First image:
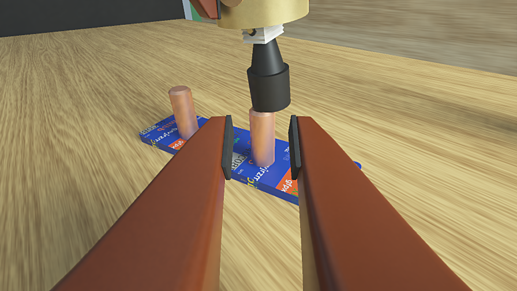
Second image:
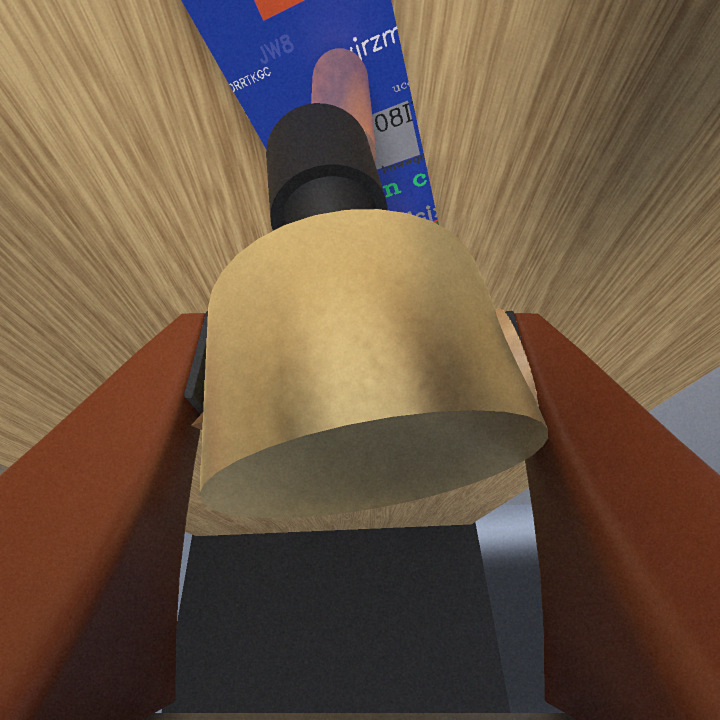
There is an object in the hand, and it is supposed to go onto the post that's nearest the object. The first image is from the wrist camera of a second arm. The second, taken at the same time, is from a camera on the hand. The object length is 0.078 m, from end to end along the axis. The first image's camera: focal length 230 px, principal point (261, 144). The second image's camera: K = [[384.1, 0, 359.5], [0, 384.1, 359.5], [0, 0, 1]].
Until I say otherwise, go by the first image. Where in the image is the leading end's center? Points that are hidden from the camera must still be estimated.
(271, 102)
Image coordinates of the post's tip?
(262, 107)
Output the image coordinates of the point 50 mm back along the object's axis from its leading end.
(261, 15)
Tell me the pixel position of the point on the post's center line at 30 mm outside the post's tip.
(261, 59)
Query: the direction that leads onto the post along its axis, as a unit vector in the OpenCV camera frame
[0.02, 0.82, 0.57]
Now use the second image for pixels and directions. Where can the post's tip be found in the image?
(342, 161)
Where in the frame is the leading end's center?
(318, 158)
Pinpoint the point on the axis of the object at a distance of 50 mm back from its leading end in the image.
(349, 323)
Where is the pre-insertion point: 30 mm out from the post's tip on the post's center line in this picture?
(345, 244)
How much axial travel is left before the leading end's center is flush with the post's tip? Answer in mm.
3 mm
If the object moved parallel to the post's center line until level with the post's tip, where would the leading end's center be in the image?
(318, 152)
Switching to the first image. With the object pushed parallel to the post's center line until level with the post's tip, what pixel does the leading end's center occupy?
(271, 106)
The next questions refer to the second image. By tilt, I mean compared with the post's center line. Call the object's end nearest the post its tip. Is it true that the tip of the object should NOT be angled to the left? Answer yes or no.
yes
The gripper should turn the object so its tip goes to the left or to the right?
So the tip goes to the right.
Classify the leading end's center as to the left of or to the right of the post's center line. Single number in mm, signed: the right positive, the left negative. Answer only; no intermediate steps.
-6
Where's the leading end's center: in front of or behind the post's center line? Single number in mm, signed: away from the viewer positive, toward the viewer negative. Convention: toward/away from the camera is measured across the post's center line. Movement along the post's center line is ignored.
-2
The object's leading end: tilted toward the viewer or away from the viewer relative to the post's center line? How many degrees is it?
toward, 0.5°
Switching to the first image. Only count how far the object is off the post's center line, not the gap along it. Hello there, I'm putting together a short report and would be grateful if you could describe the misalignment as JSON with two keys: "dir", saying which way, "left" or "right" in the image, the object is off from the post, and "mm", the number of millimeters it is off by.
{"dir": "right", "mm": 6}
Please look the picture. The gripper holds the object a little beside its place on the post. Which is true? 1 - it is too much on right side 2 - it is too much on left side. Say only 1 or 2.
1
